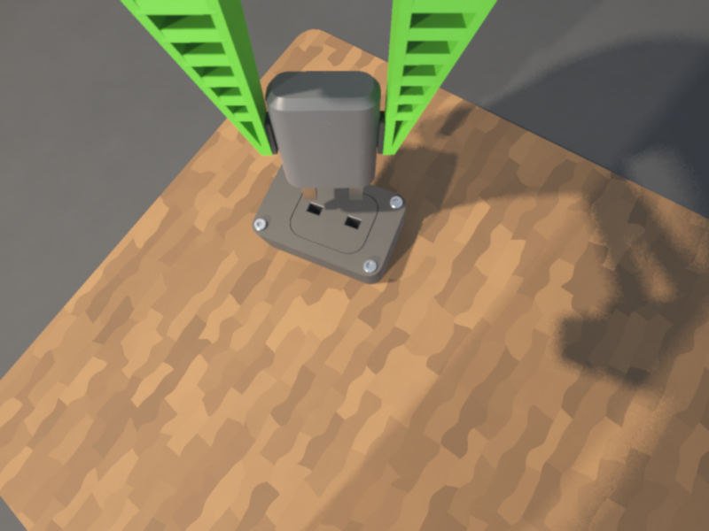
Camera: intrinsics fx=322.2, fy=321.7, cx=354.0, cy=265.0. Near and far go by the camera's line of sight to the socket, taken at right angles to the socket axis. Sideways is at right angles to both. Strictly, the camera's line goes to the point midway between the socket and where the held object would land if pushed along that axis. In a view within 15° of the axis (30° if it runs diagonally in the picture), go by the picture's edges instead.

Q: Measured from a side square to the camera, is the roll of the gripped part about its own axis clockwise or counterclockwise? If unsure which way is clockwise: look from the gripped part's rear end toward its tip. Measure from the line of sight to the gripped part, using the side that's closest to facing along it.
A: Clockwise
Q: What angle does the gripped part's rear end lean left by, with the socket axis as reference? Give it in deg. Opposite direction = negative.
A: -10
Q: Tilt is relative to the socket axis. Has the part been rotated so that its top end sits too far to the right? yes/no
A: yes
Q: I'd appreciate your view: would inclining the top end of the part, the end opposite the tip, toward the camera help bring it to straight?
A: Yes
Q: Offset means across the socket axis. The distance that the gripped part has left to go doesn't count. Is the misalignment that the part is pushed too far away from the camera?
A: Yes
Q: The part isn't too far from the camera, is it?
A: Yes, it is.
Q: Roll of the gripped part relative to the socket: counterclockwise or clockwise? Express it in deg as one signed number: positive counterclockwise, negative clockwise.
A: 24
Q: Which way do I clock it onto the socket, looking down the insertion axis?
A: Clockwise
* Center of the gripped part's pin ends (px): (333, 197)
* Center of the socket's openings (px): (333, 215)
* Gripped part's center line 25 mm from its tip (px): (329, 158)
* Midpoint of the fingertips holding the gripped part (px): (328, 148)
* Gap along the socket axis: 12 mm
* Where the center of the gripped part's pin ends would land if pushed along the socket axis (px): (337, 207)
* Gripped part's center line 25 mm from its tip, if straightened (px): (323, 170)
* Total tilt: 15°
